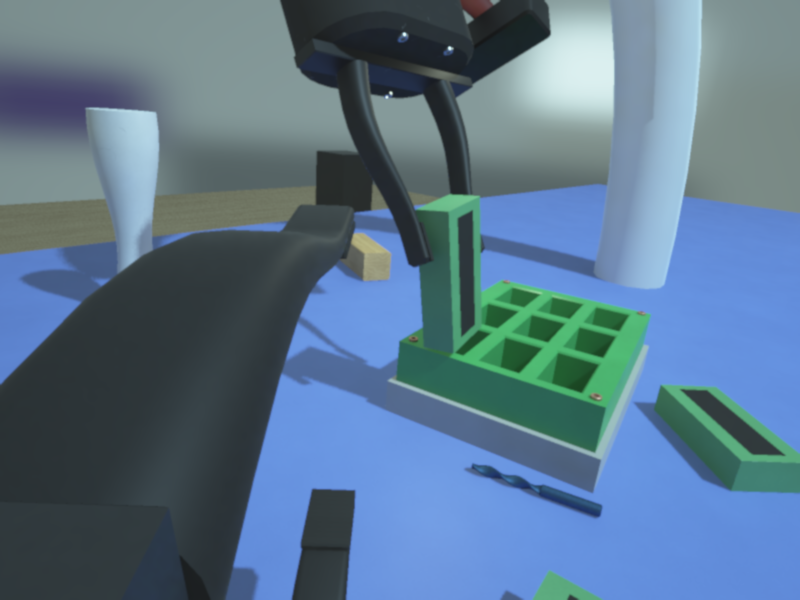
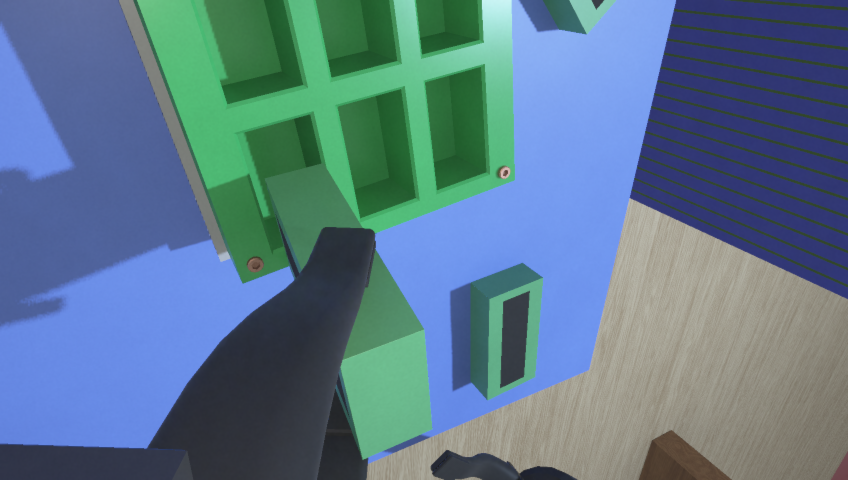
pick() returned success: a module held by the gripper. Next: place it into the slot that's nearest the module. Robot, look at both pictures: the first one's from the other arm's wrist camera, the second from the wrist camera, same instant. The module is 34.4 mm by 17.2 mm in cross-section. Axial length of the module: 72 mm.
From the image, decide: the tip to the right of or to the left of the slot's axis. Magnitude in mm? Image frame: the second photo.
right, 2.0 mm
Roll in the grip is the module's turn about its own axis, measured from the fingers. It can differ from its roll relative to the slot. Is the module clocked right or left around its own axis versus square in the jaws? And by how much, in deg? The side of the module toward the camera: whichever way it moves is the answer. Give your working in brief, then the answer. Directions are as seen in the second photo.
Across its tip, its midline runs from [278, 226] to [332, 211]
Square in the fingers, that would run from [277, 222] to [333, 215]
So it's rolled about 10° left
Answer: left, 10°
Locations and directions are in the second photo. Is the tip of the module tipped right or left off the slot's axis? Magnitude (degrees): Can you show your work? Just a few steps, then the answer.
Tip at [306, 218]
50 mm back along its center line: [357, 328]
If it were straight, that would be at [373, 302]
The difference has a component of 17.1 px left
At about 4.08 px/mm, that's 17.1 / 4.08 = 4.2 mm
Its rear end leans asin(4.2 / 50) = 5° that way, so its tip points right
Answer: right, 5°
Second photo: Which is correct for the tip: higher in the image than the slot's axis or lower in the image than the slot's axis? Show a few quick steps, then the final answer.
Tip at [306, 218], slot at [292, 185]
Gap along the axis ≈ 4.0 mm
Pushed straight in, it lands at [301, 213]
Its miss has a component of 29.4 px toward the bottom of the picture
Scale that way ≈ 2.98 px/mm
Offset = 29.4 / 2.98 = 9.9 mm
Answer: lower
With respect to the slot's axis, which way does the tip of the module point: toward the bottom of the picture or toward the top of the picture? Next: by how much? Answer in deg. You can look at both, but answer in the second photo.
up, 7°
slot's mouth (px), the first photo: [459, 337]
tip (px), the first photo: [453, 336]
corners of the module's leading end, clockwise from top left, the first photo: [423, 347], [453, 321], [481, 326], [453, 353]
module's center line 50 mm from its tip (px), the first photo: [450, 246]
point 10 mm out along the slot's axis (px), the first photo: [461, 320]
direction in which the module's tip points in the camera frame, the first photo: [0.07, 0.92, 0.38]
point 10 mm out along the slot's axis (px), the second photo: [302, 198]
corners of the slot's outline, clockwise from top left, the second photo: [237, 135], [311, 114], [337, 228], [274, 251]
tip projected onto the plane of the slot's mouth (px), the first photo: [452, 343]
